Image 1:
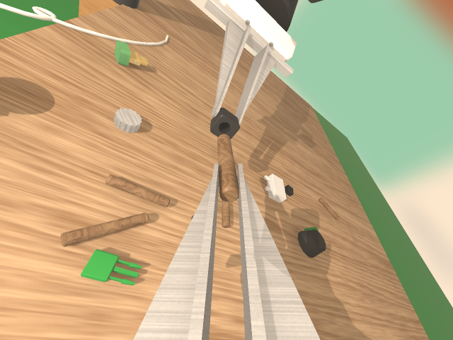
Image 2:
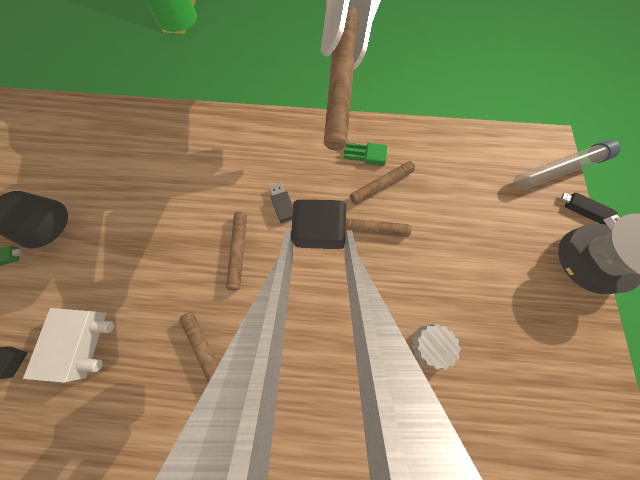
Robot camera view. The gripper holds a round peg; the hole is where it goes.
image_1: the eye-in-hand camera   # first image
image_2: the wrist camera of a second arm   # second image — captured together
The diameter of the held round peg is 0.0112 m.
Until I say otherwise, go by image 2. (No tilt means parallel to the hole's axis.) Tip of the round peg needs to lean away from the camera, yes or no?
No

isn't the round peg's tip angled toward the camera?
no

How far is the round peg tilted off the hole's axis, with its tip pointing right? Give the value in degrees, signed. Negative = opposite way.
-2.6

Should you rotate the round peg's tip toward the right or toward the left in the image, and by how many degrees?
Toward the right, 2.6°

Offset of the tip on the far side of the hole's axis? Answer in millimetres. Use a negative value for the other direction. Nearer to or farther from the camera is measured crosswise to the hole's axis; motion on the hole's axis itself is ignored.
-2.5

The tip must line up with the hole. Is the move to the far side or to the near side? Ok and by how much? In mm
far side, 2.5 mm
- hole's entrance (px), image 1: (224, 127)
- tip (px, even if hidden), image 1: (223, 139)
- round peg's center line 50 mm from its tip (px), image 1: (227, 175)
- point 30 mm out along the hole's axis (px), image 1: (226, 144)
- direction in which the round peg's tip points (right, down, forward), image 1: [-0.06, -0.61, 0.79]
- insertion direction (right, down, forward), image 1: [-0.05, -0.68, 0.73]
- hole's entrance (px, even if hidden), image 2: (323, 206)
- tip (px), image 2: (335, 146)
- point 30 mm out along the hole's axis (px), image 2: (326, 147)
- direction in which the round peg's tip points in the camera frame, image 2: [-0.09, 0.99, -0.08]
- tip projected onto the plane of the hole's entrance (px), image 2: (332, 205)
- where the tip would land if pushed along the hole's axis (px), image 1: (222, 123)

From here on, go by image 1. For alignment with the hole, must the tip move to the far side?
yes

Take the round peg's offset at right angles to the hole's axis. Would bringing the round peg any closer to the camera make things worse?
Yes
